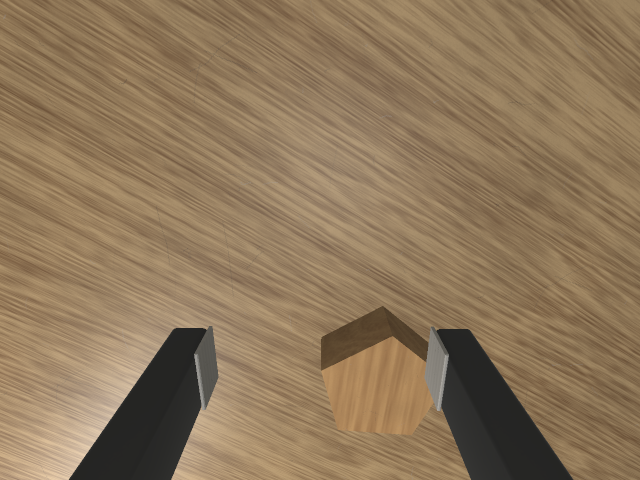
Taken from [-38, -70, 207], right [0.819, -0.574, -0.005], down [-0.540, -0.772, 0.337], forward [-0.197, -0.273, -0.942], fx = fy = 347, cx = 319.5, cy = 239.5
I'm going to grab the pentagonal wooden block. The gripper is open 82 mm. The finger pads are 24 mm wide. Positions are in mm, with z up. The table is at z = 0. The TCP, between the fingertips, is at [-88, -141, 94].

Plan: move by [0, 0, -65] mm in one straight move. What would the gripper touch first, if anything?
Nothing

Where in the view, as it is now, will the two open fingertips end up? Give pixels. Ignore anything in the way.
[248, 278] and [394, 278]

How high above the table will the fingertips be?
30 mm

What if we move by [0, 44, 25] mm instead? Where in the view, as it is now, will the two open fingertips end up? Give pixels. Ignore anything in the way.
[89, 302] and [376, 303]

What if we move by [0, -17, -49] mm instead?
[262, 314] and [416, 314]

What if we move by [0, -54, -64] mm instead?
[304, 345] and [441, 346]

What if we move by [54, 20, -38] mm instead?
[302, 209] and [486, 209]

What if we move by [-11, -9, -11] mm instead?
[218, 362] and [408, 362]

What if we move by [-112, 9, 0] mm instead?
[11, 456] and [195, 457]

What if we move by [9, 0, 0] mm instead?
[232, 341] and [446, 342]

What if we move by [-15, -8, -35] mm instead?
[223, 331] and [388, 331]
